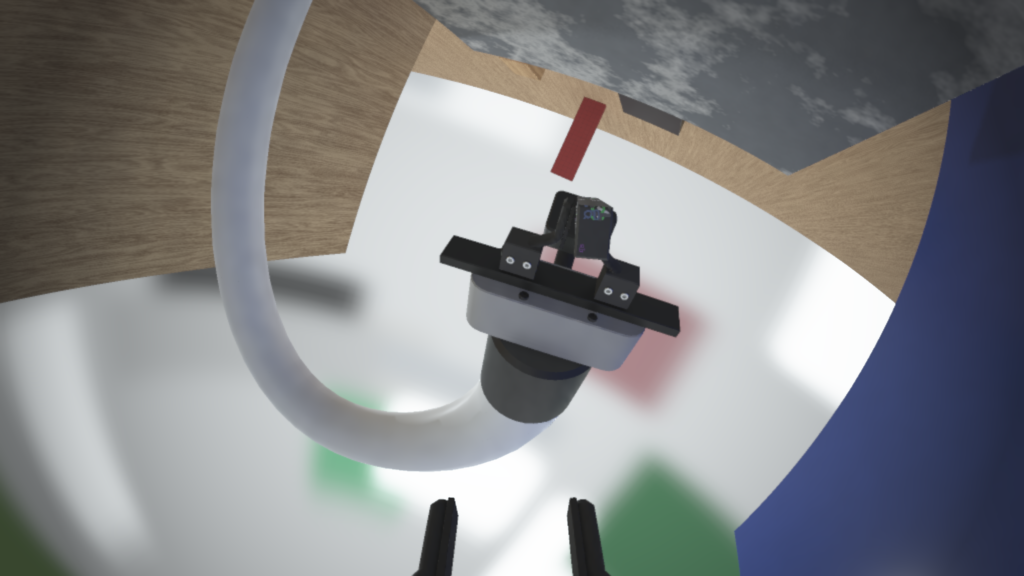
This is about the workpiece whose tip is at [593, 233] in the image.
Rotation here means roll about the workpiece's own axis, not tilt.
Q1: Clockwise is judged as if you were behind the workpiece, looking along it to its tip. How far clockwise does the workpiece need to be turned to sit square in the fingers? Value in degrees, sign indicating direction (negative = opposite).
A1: -12.9
